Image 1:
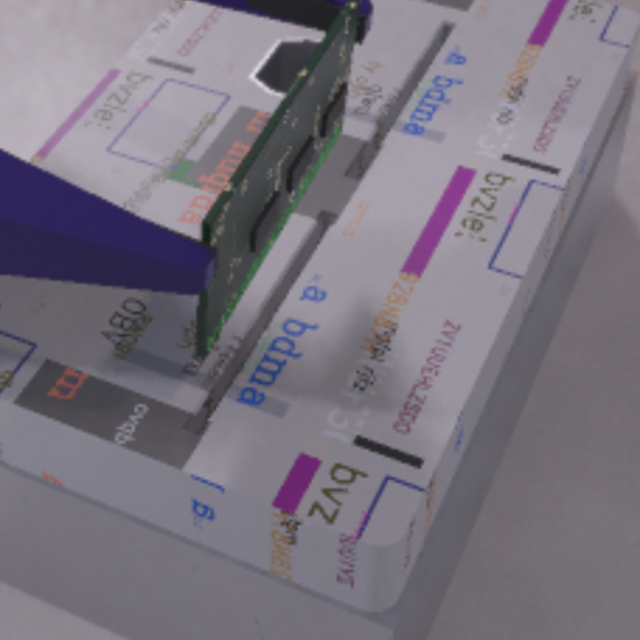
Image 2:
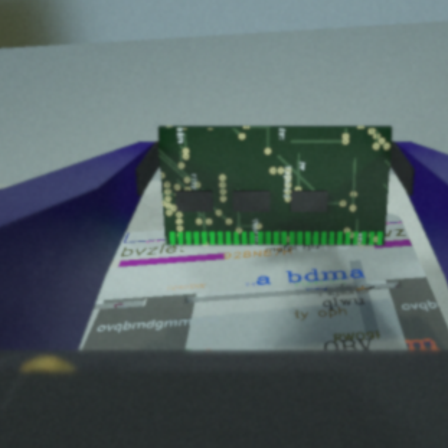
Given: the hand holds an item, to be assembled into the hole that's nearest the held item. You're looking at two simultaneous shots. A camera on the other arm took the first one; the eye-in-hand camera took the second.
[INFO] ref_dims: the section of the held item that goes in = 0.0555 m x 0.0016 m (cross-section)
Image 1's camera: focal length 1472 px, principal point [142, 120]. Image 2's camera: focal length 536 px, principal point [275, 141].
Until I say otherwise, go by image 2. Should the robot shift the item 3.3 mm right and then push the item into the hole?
Not yet. Tilt the item's back end 5 deg left and 5 deg toward the camera, pivoting on its leading end. Then make that move, and push it straight in.
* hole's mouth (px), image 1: [266, 313]
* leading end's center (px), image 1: [273, 236]
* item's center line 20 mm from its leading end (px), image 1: [282, 151]
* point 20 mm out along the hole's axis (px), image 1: [267, 226]
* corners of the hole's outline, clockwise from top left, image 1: [322, 212], [335, 216], [199, 432], [185, 427]
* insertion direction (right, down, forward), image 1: [0.04, 0.79, 0.61]
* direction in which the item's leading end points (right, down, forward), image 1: [0.00, 0.71, 0.70]
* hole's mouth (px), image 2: [292, 291]
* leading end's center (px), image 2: [275, 244]
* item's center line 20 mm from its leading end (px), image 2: [275, 170]
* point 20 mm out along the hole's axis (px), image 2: [286, 225]
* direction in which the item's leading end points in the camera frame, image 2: [0.00, 0.96, 0.29]
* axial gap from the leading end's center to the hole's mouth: 15.0 mm
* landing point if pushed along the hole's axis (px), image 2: [279, 292]
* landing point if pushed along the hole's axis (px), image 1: [272, 300]
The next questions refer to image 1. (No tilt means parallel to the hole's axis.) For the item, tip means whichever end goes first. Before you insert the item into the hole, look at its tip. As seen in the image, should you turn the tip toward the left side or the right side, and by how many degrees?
The right side, 3 degrees
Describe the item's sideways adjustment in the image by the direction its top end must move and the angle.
Left, 3°
